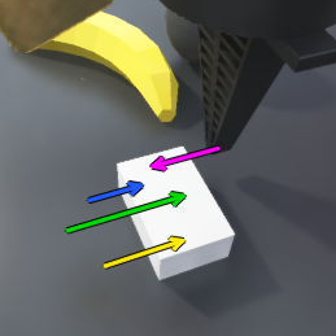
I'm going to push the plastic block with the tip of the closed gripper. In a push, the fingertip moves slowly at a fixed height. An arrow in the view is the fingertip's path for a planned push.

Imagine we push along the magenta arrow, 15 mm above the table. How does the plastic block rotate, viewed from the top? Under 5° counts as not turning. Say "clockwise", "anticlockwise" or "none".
anticlockwise

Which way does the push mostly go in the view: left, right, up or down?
left
